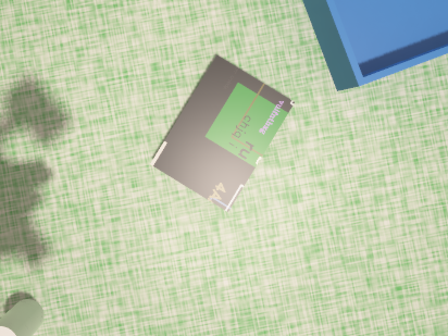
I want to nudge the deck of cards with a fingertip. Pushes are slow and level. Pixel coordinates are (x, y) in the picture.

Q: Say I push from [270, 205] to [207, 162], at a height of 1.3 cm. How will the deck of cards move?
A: It slides, and turns clockwise by about 30° (seen from above).
